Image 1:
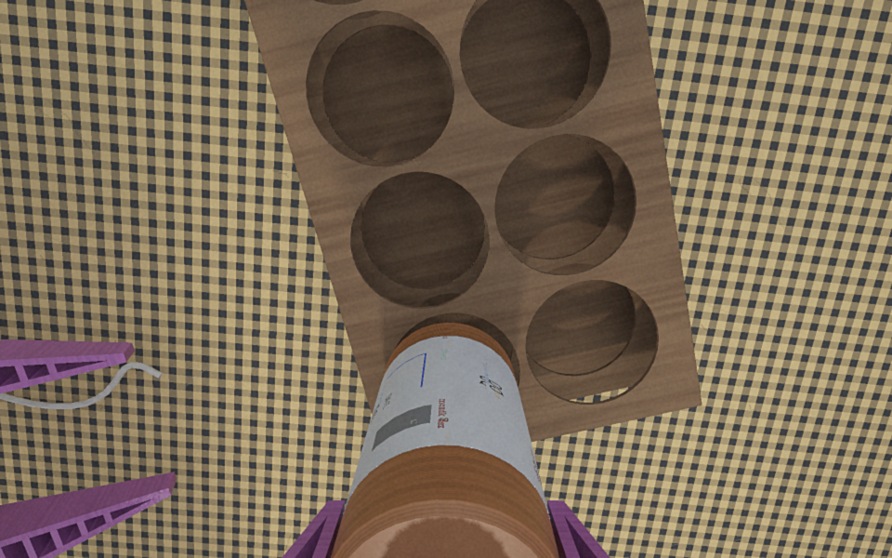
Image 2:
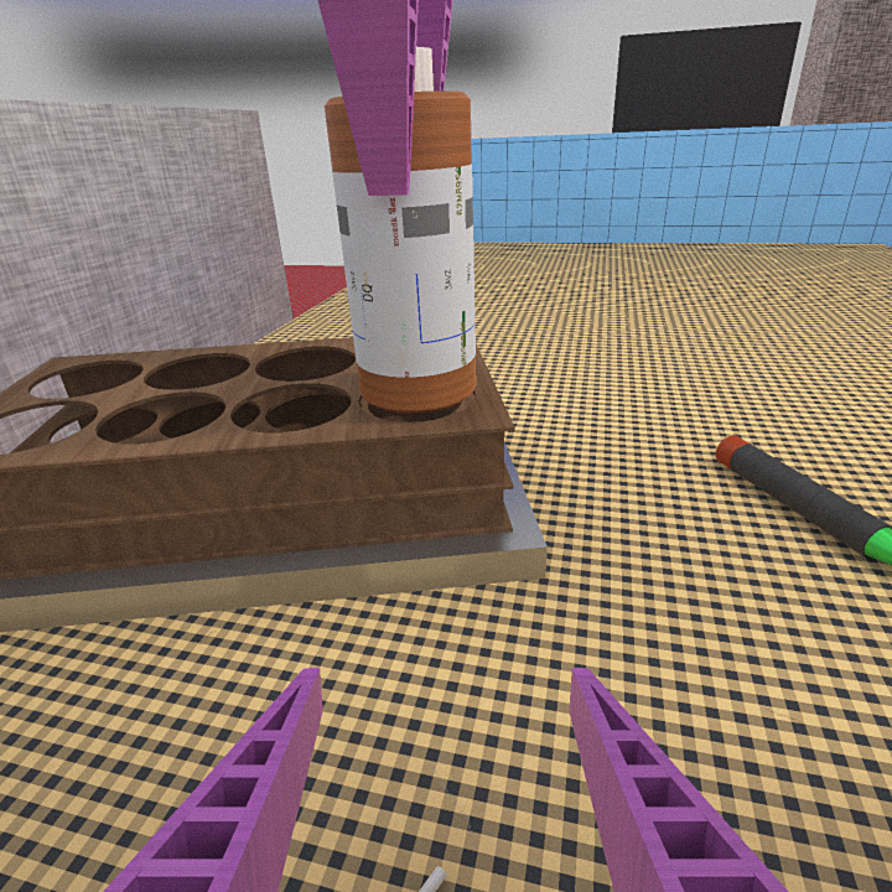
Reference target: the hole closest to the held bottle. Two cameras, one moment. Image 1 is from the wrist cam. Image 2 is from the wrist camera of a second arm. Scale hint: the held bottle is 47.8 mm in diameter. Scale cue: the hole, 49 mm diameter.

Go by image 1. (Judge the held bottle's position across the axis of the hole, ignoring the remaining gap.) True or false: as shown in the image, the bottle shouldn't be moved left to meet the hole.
True

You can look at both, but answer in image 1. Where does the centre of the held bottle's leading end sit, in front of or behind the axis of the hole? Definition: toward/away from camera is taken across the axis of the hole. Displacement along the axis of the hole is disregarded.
Behind

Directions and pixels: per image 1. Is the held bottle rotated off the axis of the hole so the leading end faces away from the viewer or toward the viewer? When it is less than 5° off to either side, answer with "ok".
ok

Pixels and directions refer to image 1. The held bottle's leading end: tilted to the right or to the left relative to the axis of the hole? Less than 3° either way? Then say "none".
none

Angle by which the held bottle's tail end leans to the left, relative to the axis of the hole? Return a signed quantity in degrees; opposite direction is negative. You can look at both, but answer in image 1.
1

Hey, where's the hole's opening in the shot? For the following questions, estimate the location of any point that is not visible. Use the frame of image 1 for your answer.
(454, 375)

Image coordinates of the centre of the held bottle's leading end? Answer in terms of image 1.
(449, 382)

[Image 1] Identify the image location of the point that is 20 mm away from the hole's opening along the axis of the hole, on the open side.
(455, 399)

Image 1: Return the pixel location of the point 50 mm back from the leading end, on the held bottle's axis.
(447, 457)

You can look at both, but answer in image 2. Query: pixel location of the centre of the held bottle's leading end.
(418, 390)

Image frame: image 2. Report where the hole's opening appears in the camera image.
(417, 396)

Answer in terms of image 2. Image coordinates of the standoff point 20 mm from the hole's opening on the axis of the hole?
(414, 350)

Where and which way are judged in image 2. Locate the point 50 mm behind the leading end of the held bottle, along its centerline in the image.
(409, 266)

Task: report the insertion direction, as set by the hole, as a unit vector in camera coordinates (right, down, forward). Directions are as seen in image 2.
[0.04, 0.88, 0.48]

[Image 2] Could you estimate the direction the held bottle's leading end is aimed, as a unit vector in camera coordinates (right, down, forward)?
[0.04, 0.87, 0.49]

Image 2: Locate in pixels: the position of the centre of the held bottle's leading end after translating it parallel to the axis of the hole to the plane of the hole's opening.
(419, 398)

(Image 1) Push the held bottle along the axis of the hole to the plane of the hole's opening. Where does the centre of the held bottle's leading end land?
(449, 378)

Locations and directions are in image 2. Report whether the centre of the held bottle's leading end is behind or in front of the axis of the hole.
In front

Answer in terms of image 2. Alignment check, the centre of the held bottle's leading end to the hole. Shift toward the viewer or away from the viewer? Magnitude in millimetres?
Away, 2.2 mm
